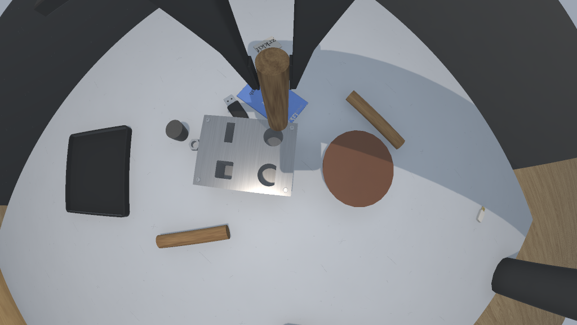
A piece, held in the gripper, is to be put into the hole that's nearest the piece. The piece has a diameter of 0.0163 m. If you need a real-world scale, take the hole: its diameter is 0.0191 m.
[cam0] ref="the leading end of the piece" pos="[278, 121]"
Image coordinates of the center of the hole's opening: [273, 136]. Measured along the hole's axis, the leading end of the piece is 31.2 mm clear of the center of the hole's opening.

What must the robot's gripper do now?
Tilt the piece's rear end 2° right, pivoting on its tip. Shift the piece 4.5 mm left and 4.6 mm toward the camera. Then slide it straight in.

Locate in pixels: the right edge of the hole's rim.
[283, 136]

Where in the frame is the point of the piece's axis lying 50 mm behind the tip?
[275, 96]

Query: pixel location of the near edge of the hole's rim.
[273, 146]

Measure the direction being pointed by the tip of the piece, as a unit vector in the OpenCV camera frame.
[-0.01, 0.15, 0.99]

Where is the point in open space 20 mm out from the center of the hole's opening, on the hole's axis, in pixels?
[273, 131]

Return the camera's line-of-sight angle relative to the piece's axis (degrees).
19°

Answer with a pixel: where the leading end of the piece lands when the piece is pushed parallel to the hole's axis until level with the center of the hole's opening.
[277, 132]

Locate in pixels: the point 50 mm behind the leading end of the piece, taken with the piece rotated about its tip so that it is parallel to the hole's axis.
[278, 96]

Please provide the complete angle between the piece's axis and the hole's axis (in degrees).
2°

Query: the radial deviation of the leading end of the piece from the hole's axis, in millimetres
6.5 mm
